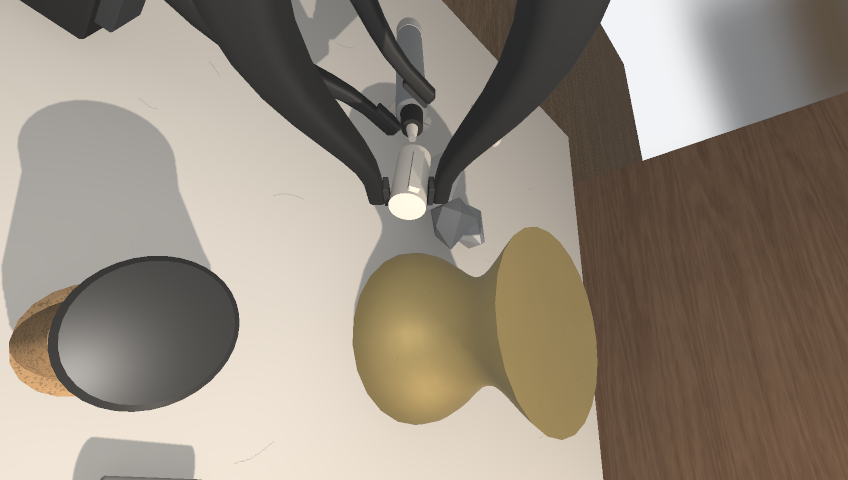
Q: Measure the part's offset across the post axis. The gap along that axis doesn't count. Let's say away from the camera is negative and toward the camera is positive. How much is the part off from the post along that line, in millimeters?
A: -3 mm
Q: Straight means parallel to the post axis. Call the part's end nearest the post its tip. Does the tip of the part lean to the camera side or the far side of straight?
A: It leans to the far side, by 2°.
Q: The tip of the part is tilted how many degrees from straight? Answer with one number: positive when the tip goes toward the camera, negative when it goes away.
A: -2°
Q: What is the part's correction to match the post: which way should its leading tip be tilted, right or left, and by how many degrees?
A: Left, 7 degrees
